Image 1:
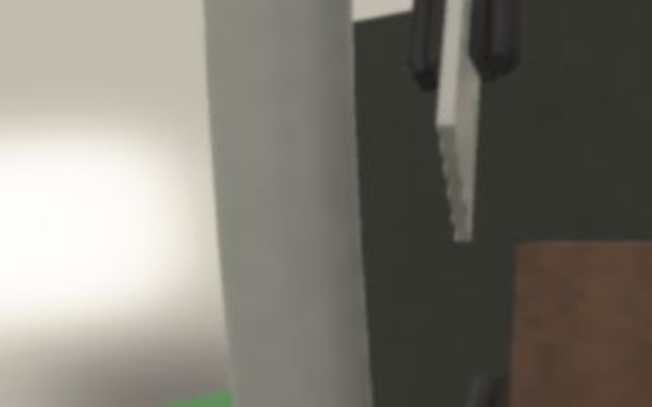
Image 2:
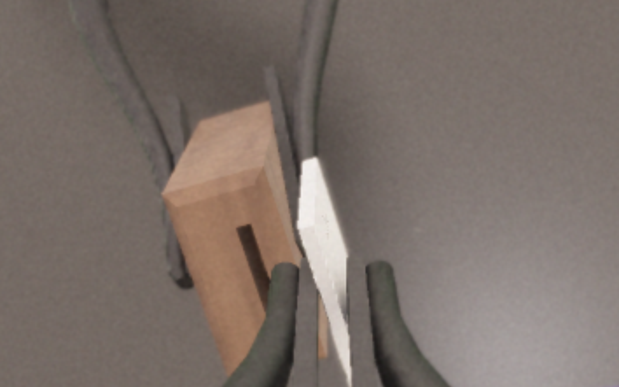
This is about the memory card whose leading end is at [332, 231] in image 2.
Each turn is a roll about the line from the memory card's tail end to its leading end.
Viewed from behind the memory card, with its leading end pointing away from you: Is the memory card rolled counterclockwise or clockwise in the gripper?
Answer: Counterclockwise
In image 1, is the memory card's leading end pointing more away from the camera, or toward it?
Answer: Toward
